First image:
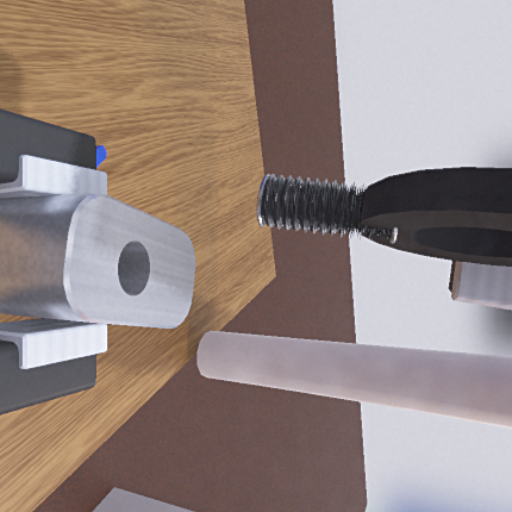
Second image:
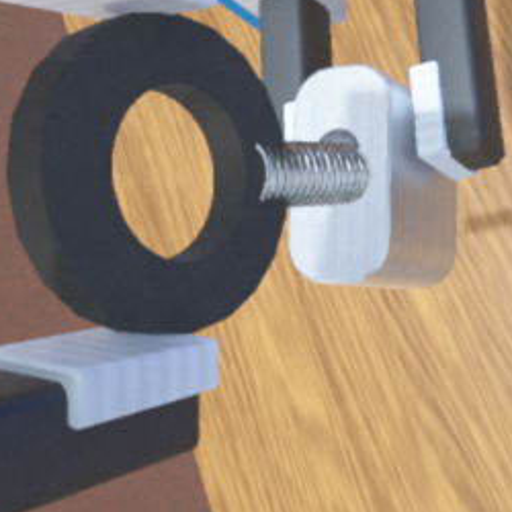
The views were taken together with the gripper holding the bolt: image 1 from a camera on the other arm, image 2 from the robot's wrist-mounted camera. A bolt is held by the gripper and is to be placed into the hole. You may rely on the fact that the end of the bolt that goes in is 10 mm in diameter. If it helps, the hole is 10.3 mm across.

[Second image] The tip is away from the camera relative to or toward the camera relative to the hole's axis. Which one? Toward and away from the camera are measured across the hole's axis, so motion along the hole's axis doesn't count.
Toward
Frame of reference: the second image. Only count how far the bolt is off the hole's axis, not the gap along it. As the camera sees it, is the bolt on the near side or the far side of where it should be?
the near side
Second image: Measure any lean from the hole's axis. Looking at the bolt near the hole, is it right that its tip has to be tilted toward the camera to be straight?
No
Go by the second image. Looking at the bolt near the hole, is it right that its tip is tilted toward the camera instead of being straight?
Yes
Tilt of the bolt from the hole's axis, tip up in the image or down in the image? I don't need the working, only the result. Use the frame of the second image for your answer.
Up
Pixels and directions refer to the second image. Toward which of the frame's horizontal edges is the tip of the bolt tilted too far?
Toward the top edge
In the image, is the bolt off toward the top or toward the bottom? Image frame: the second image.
Bottom
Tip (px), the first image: (263,200)
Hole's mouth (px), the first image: (134,268)
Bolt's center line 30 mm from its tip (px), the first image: (438,220)
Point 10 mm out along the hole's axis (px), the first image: (181,269)
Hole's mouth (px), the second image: (336,154)
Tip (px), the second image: (345,173)
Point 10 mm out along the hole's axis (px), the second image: (308,145)
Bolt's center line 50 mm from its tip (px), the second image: (71,174)
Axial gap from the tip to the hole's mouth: 21 mm
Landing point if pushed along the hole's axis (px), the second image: (404,192)
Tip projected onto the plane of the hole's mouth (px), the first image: (164,203)
